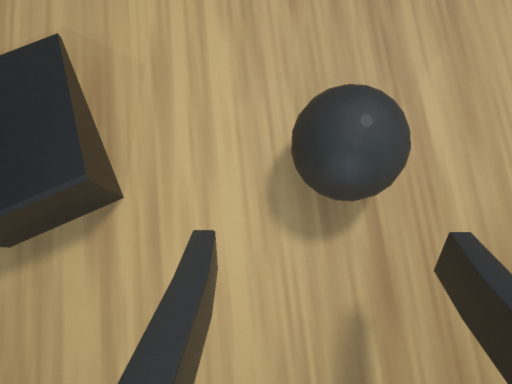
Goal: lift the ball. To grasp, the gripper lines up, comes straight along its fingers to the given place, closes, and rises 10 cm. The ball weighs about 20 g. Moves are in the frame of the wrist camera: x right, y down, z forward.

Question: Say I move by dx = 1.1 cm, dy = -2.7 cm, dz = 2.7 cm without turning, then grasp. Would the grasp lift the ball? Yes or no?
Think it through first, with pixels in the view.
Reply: Open fingertips: (258, 160) and (431, 162)
Their height above the table: 2.0 cm
Way in: clear.
The fingers overlap it by 1.5 cm from their tips.
Width at the pads: 3.8 cm
Once gripped, the pads press on it about 15° from head-on.
Weight: about 20 g
Center of mass: (348, 143)
The pads can hold that.
Answer: Yes
